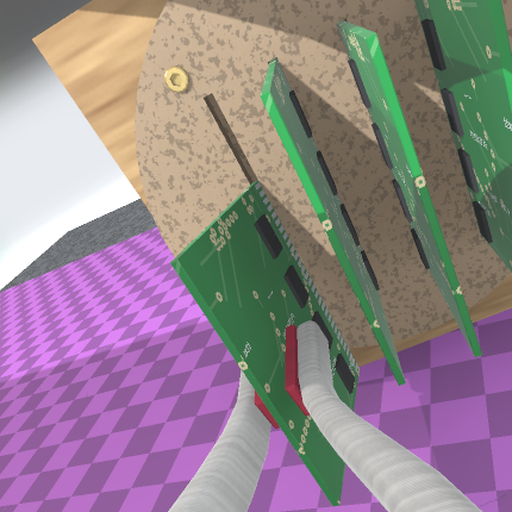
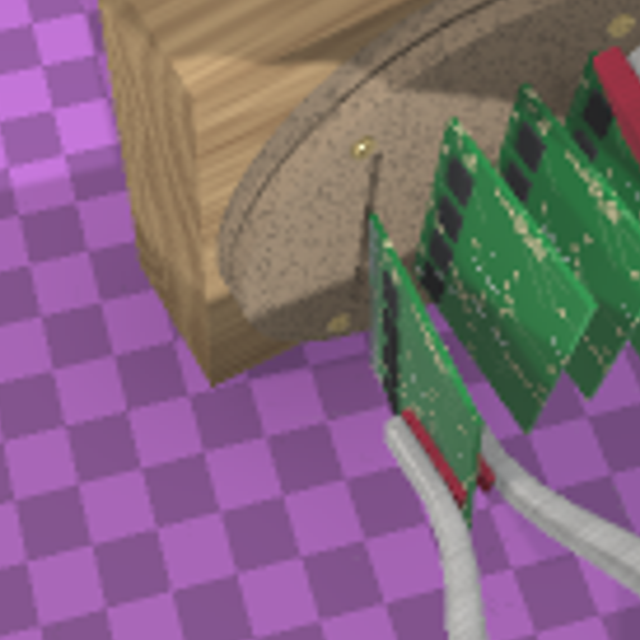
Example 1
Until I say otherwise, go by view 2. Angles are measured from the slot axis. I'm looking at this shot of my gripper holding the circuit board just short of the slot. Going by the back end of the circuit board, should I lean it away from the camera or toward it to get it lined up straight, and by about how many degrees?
Away from the camera, 10°
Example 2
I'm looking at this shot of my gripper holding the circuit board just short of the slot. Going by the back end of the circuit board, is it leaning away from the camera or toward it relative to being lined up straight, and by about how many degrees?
Toward the camera, 10°
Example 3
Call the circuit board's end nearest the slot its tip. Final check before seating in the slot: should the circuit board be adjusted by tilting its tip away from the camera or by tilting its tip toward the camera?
It should be adjusted by tilting its tip 10° toward the camera.
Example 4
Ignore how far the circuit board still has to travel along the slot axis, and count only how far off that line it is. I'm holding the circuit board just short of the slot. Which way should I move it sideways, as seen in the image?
Right.
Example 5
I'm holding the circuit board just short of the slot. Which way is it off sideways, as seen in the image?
Left.
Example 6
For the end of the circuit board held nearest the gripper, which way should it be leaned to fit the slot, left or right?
right
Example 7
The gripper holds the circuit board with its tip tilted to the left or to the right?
The tip is tilted to the right.
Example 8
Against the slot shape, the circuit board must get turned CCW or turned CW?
CW
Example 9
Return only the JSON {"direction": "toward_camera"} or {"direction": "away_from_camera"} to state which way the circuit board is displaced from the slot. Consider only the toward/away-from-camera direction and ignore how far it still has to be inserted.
{"direction": "away_from_camera"}
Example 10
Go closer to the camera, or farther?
Closer.
